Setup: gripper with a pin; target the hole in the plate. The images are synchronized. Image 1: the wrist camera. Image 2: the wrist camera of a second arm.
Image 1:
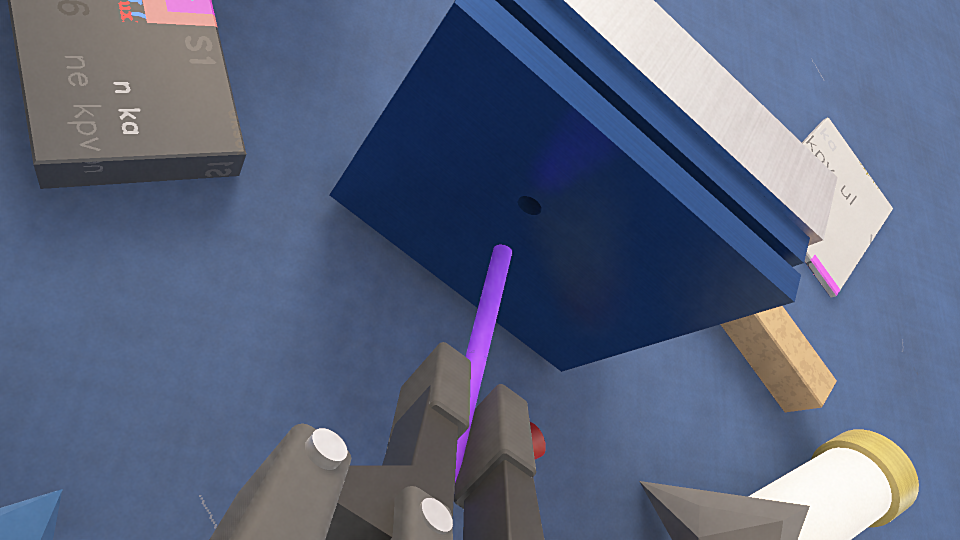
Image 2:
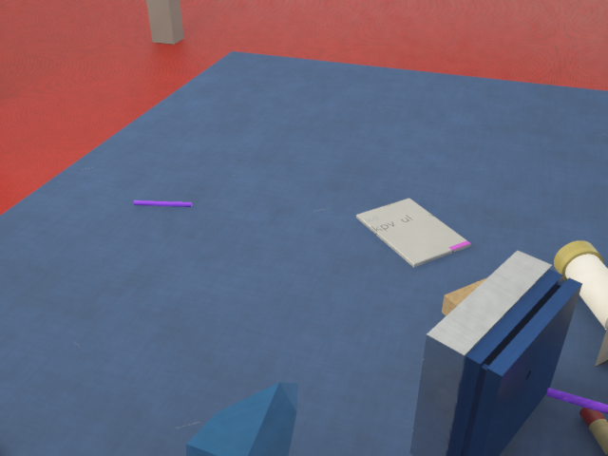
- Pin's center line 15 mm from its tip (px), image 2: (580, 401)
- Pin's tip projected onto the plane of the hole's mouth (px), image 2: (527, 380)

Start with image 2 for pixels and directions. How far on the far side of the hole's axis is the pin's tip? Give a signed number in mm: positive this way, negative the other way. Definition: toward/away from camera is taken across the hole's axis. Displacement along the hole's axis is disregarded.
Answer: +4
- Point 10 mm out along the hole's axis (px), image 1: (510, 237)
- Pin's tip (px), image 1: (502, 250)
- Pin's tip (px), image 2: (547, 391)

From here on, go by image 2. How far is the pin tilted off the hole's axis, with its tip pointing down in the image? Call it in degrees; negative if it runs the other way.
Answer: +14

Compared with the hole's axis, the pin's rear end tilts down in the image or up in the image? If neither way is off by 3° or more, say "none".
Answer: Up
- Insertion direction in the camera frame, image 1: [0.44, -0.74, 0.51]

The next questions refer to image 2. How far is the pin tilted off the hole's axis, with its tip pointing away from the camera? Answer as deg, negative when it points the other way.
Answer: -2

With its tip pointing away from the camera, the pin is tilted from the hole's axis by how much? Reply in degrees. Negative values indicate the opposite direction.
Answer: -2
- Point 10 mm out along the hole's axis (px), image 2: (547, 385)

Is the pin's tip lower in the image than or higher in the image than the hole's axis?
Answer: Lower

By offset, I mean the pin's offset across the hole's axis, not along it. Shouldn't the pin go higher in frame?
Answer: Yes
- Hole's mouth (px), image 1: (529, 205)
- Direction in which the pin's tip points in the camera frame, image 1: [0.21, -0.79, 0.57]
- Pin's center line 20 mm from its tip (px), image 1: (483, 327)
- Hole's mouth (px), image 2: (528, 375)
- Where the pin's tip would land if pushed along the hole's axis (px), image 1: (522, 216)

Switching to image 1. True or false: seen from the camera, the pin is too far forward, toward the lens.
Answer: False

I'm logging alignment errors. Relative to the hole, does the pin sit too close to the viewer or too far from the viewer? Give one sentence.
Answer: It sits too far from the viewer.
